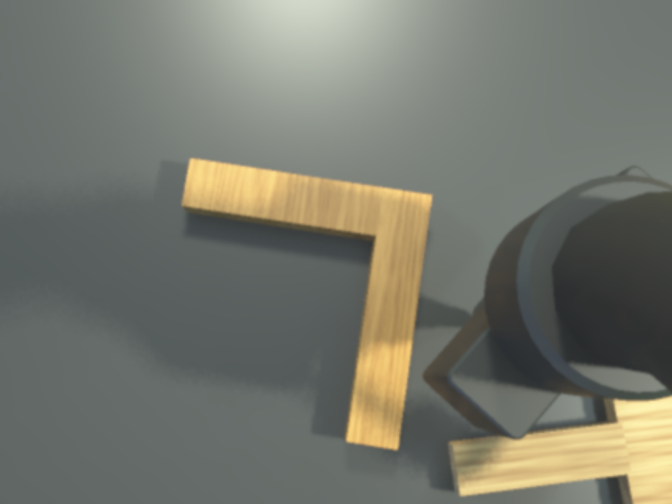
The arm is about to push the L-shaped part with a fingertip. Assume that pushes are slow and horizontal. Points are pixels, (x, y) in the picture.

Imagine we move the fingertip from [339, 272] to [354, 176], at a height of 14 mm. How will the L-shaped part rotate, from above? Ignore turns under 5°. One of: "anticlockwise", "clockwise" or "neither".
neither

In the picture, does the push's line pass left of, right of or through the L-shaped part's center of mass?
Through it

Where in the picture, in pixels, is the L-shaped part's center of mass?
[341, 264]

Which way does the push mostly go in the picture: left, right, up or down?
up
